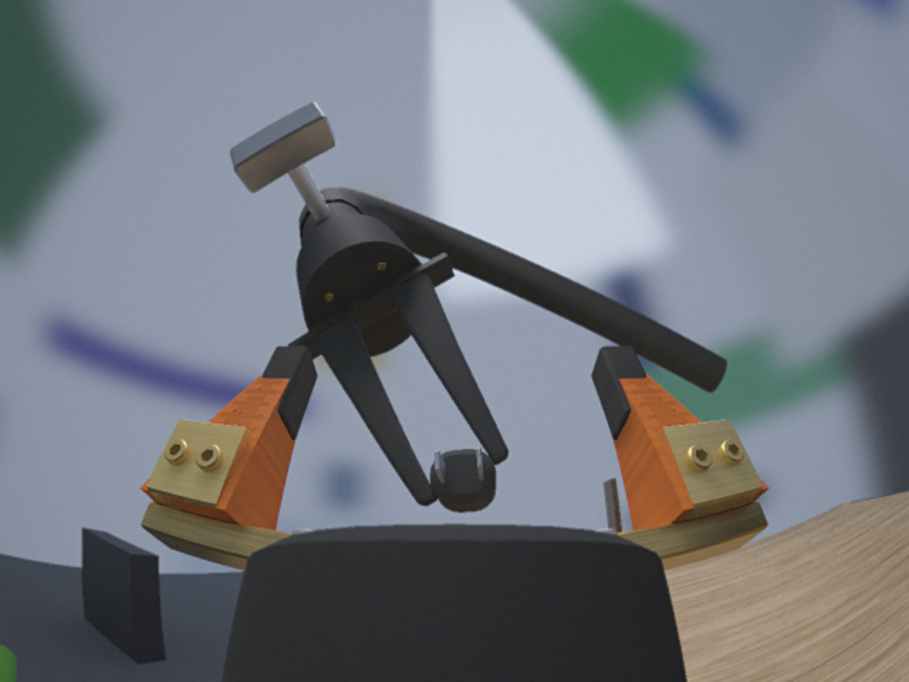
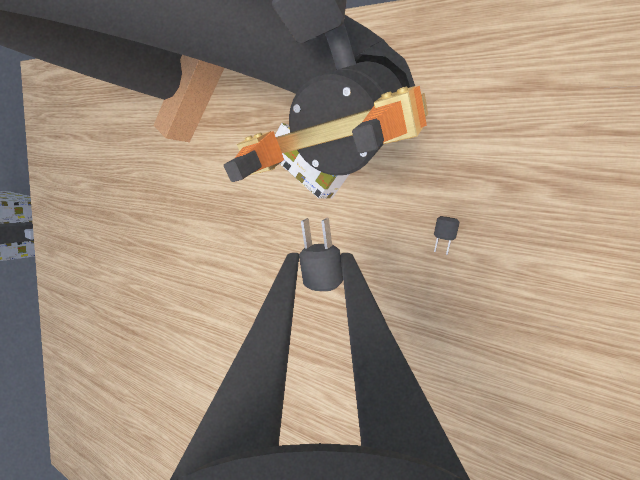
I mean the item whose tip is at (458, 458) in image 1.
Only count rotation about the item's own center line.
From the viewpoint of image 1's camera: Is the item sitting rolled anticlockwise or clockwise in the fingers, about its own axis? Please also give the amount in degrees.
clockwise, 27°

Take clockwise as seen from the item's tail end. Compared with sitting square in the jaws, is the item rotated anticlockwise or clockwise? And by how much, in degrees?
anticlockwise, 27°
